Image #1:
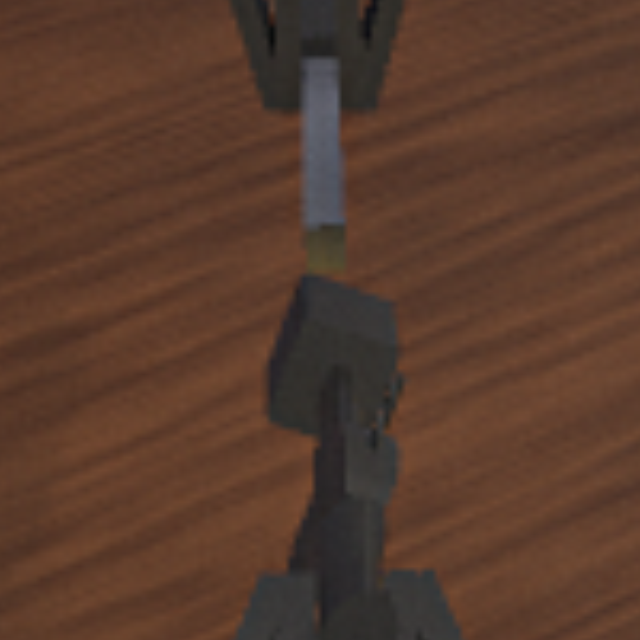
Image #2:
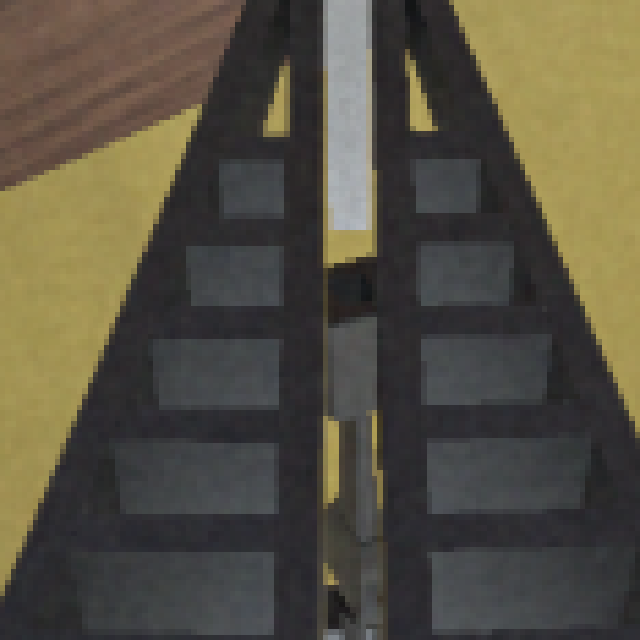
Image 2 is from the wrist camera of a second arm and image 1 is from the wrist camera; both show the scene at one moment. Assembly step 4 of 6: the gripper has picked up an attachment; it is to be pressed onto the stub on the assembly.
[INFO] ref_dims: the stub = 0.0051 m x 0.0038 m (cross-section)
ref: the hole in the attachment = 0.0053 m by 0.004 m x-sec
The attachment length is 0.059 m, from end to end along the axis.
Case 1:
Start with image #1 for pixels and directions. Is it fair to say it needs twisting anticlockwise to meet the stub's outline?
Yes
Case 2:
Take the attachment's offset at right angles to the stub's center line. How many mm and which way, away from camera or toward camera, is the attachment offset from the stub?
2.3 mm away from the camera.
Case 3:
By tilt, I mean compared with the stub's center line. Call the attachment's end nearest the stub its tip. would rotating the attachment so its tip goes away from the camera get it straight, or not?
no
